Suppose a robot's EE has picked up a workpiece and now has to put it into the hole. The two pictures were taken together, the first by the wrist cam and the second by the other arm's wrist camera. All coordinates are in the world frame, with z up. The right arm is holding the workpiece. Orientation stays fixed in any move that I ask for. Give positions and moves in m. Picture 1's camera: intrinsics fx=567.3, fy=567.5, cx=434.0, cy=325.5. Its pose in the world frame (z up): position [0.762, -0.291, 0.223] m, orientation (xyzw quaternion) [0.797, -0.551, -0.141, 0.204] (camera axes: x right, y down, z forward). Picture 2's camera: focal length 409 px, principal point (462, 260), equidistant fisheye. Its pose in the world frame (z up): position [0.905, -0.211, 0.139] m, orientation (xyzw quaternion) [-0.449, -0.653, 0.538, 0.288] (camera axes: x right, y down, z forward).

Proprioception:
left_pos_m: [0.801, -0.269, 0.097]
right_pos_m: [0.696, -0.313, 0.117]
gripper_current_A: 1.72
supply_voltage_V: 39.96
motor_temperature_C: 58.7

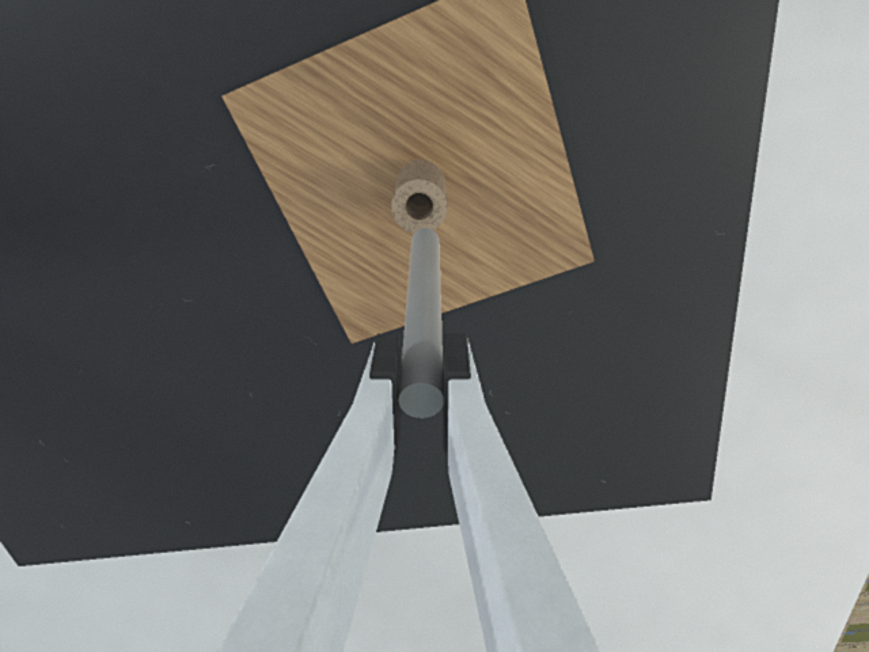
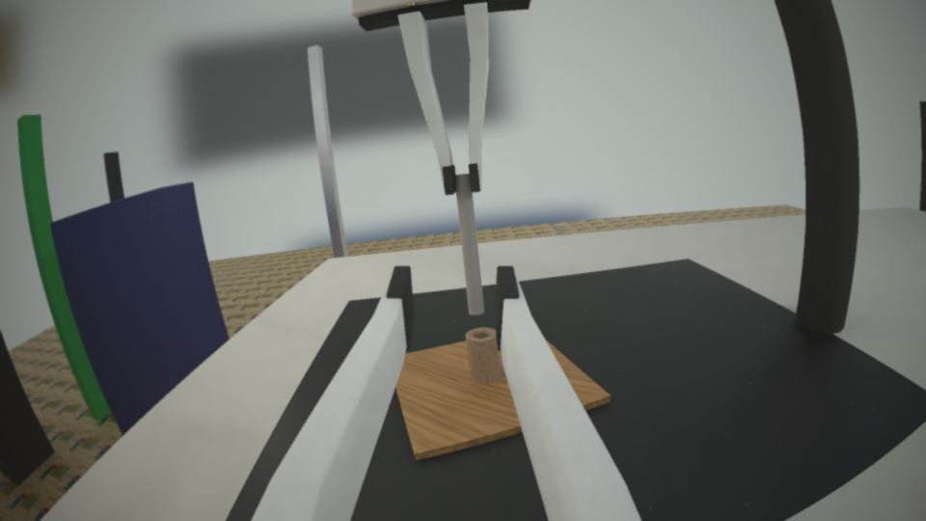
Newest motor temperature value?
58.7 C
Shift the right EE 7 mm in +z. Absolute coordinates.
[0.696, -0.313, 0.124]
